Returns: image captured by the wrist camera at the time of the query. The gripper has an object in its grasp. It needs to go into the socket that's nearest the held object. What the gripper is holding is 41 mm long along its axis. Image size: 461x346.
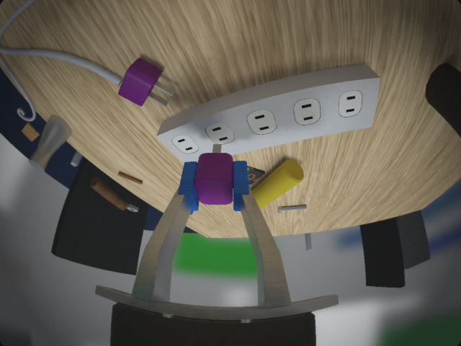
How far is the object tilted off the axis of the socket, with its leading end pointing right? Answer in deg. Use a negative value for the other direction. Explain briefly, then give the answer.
Leading end at (217, 150)
30 mm back along its center line: (215, 180)
If it were straight, that would be at (214, 183)
The difference has a component of 1.0 px right
At about 1.43 px/mm, that's 1.0 / 1.43 = 0.7 mm
Its tail end leans asin(0.7 / 30) = 1° that way, so its leading end points left
So: -1

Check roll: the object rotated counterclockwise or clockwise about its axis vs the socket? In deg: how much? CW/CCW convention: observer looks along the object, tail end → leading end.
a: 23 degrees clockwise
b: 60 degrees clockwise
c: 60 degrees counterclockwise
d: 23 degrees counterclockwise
a

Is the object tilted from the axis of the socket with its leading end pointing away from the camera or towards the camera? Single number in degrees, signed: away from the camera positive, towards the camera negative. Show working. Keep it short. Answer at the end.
If it were straight, the object would be seen about 51° from end-on
It's seen about 43° from end-on
Its tail end leans 51 - 43 = 8° towards the camera, so its leading end points away from the camera
So: 8

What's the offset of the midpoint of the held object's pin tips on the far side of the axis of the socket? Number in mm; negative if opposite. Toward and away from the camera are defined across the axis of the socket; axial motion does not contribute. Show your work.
Leading end at (217, 150), socket at (220, 134)
Gap along the axis ≈ 17.3 mm
Pushed straight in, it lands at (219, 135)
Its miss has a component of 1.0 px away from the camera
Scale that way ≈ 0.81 px/mm
Offset = 1.0 / 0.81 = 1.2 mm
So: 1.2

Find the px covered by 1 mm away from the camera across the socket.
0.8

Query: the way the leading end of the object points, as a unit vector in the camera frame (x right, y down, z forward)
[0.01, -0.76, 0.65]

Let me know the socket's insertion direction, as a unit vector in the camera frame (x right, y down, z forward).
[0.05, -0.85, 0.53]

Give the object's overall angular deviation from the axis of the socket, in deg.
9 degrees
